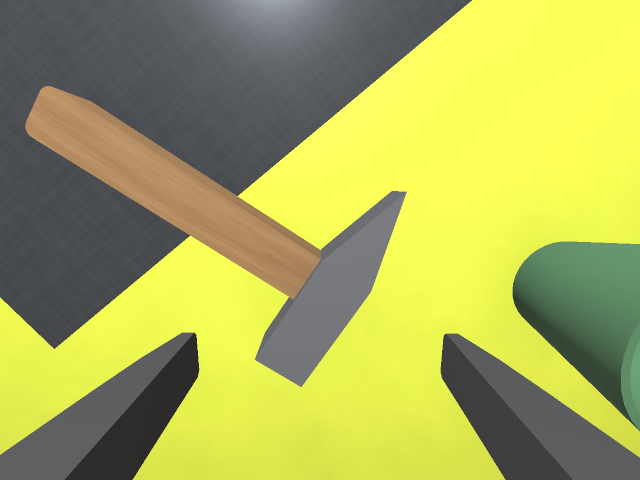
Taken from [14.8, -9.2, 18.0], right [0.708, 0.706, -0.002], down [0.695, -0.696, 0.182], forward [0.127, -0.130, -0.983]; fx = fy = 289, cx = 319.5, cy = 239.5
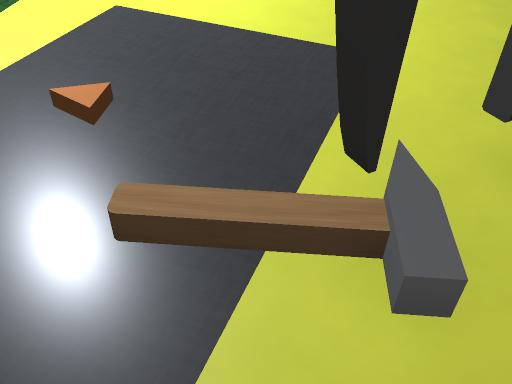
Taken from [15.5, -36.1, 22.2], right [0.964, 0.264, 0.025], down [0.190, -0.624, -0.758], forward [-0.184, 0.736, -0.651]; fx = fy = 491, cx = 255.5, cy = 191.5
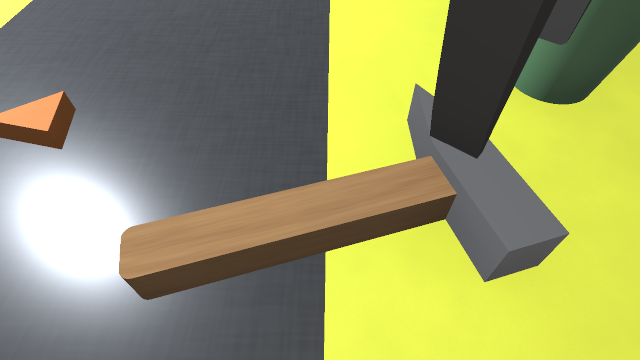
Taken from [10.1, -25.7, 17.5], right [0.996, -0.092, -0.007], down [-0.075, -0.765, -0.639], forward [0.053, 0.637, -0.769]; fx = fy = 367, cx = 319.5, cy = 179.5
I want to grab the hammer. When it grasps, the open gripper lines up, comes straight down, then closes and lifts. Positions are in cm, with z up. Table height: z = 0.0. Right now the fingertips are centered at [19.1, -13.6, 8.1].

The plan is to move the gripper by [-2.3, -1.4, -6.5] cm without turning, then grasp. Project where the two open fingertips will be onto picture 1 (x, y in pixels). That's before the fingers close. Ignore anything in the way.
[199, 279] and [353, 280]

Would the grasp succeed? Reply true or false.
false

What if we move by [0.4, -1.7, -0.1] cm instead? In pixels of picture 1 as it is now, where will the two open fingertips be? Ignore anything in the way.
[177, 385] and [412, 386]

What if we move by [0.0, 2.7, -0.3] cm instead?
[248, 301] and [493, 302]

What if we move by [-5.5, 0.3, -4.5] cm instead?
[155, 227] and [337, 227]

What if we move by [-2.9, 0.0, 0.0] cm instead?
[136, 301] and [389, 301]

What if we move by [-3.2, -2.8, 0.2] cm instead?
[79, 348] and [329, 349]

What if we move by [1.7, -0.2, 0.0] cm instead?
[228, 384] and [467, 385]

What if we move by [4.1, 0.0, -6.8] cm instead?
[293, 333] and [439, 333]
